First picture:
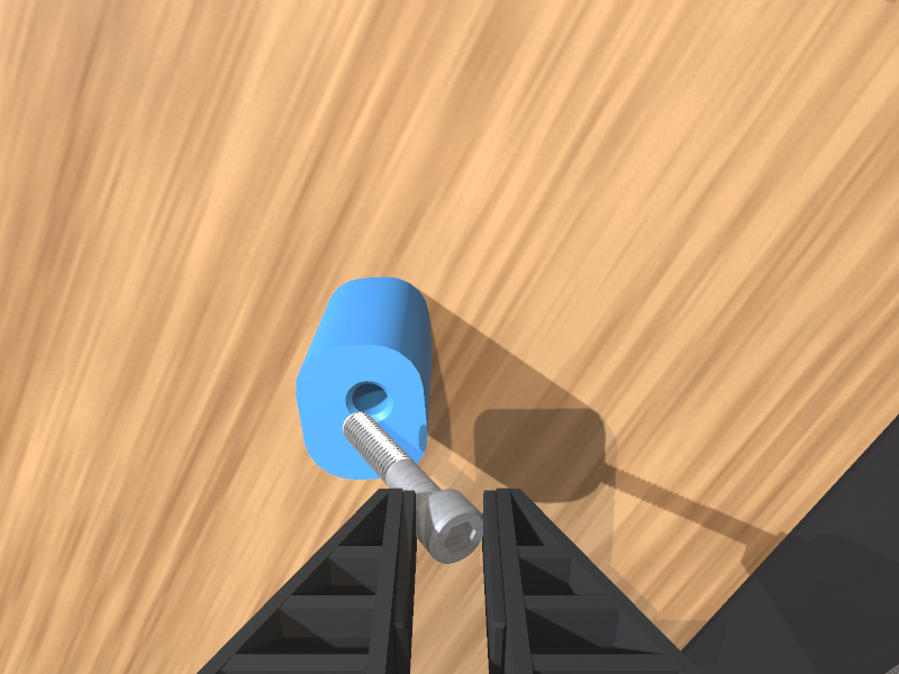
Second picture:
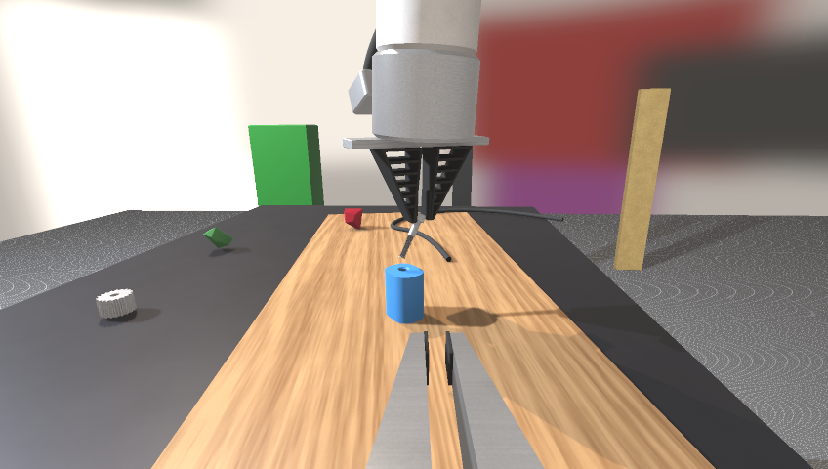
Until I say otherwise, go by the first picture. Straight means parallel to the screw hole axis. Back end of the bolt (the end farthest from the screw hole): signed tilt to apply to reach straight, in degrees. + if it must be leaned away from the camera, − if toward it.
10°
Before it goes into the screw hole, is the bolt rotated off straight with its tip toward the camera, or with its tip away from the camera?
It's rotated with its tip away from the camera.
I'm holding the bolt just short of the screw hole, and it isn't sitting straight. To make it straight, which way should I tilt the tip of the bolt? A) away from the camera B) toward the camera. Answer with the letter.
B
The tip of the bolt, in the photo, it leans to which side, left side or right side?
left
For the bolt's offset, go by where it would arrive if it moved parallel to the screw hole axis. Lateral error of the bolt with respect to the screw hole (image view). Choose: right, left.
Left
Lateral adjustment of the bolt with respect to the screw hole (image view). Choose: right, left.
Right
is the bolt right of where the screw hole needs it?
no
